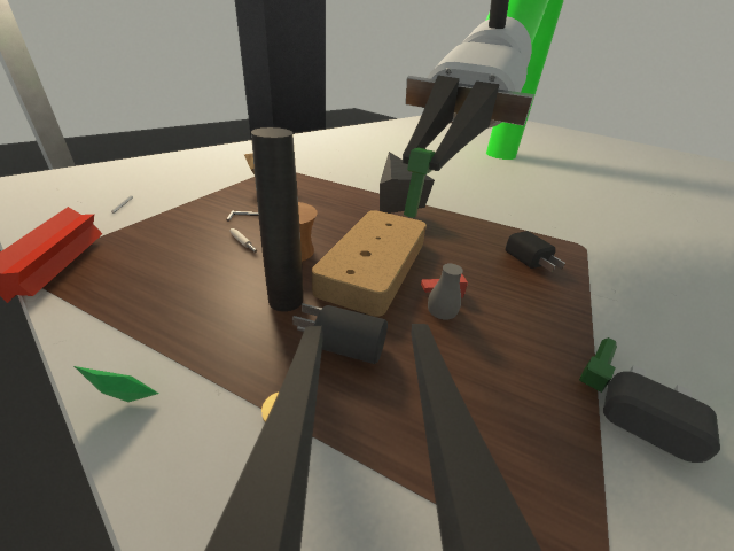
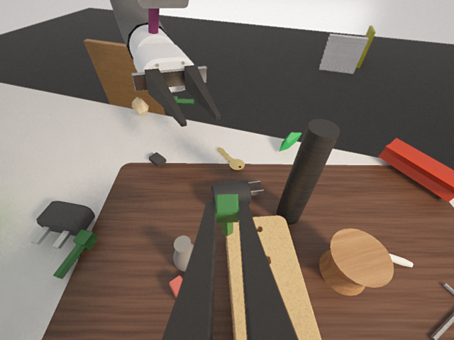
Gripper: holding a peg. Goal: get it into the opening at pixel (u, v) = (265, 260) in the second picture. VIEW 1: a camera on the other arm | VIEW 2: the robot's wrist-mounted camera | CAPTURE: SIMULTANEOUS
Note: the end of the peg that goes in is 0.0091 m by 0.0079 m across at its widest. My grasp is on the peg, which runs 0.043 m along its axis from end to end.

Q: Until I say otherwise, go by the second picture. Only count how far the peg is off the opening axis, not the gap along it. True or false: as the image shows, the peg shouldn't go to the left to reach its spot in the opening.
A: True
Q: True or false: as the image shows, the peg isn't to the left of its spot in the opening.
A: False
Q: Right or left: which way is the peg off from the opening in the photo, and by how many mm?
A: Left, 33.6 mm
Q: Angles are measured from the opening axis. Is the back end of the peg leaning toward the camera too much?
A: Yes
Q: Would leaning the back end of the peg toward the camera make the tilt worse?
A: Yes
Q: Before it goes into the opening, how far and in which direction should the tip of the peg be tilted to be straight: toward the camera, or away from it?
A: 7° toward the camera
